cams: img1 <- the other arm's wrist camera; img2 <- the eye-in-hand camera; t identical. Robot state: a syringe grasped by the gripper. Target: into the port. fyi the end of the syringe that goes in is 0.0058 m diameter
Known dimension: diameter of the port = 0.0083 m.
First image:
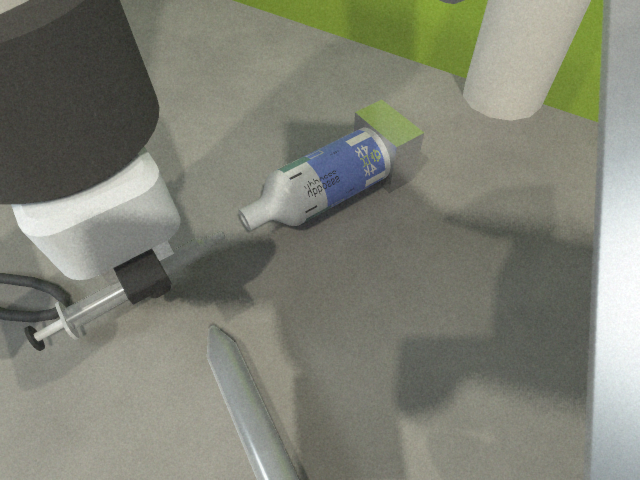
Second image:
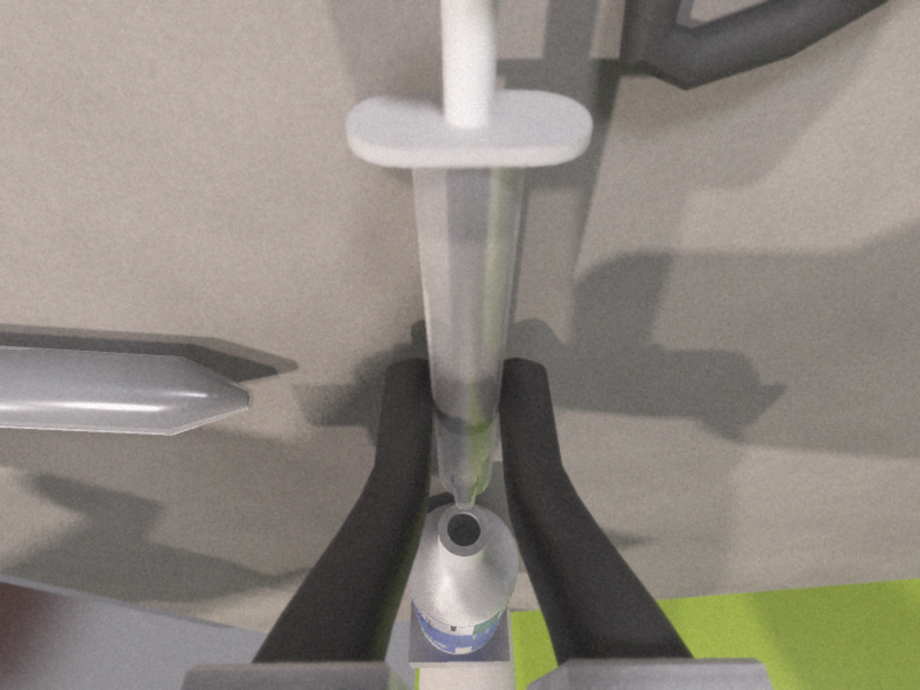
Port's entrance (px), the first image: [244, 220]
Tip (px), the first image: [223, 234]
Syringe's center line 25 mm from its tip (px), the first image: [180, 257]
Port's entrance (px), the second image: [464, 528]
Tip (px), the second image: [464, 500]
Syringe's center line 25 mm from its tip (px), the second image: [465, 447]
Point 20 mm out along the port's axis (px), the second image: [466, 497]
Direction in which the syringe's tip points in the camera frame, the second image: [0.00, 0.65, 0.76]
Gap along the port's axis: 13.1 mm
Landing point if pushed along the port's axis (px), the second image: [463, 520]
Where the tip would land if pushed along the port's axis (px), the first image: [245, 222]

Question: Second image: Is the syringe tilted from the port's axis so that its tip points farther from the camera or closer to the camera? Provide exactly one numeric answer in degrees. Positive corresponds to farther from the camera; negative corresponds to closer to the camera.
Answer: -1

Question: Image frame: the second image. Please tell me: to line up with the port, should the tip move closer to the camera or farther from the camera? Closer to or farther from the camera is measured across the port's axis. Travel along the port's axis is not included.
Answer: Closer

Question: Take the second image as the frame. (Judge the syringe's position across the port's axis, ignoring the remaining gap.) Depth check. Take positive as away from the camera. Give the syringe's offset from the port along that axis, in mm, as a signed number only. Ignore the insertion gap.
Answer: +2.0

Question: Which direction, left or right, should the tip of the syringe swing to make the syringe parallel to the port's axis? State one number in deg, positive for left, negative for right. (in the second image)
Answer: 1

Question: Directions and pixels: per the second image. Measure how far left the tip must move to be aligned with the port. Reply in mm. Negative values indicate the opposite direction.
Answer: -0.2
